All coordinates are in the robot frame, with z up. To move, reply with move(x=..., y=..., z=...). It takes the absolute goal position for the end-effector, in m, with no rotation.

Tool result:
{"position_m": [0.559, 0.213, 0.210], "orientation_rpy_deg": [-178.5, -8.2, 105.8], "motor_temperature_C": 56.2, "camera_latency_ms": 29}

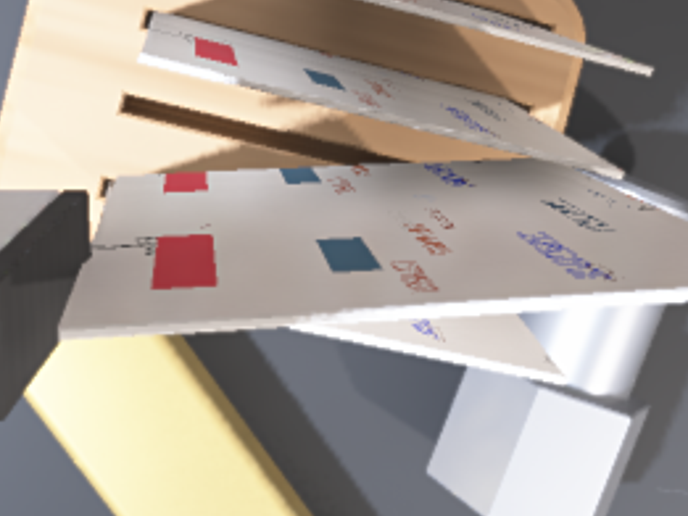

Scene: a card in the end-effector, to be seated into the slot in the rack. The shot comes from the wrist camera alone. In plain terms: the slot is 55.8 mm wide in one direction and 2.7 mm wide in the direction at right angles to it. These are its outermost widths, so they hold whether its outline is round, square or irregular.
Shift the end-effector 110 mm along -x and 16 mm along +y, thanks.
move(x=0.449, y=0.229, z=0.210)
